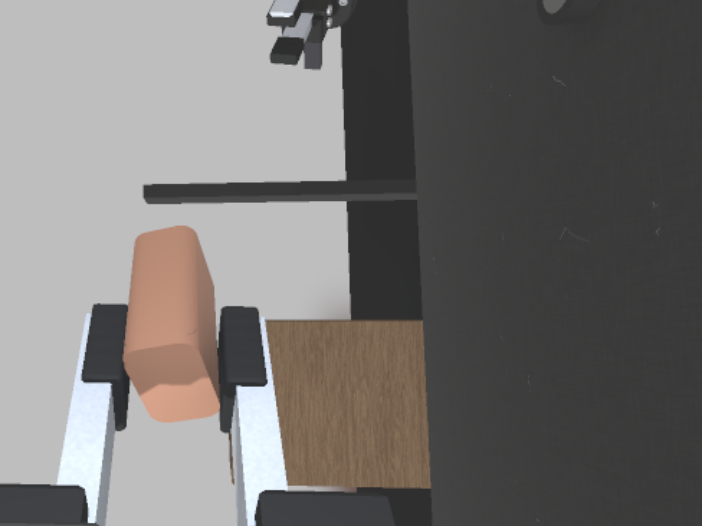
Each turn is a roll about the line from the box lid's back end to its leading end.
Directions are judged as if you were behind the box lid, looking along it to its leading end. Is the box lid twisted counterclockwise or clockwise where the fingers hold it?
counterclockwise
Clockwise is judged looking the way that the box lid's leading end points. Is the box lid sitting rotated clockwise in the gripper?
no
